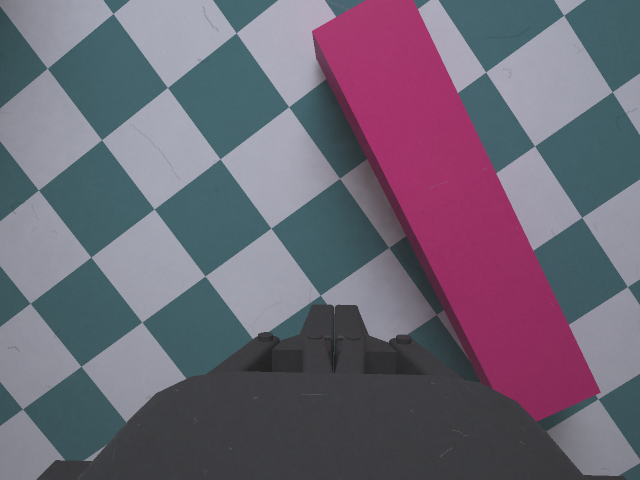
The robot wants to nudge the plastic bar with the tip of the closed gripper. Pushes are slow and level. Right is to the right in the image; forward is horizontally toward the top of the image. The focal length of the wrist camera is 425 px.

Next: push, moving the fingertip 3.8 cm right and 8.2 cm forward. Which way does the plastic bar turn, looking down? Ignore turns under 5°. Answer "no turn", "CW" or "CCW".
CW

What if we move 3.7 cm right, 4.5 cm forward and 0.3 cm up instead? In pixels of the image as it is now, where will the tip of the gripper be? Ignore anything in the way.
(432, 213)

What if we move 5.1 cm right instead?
(463, 327)
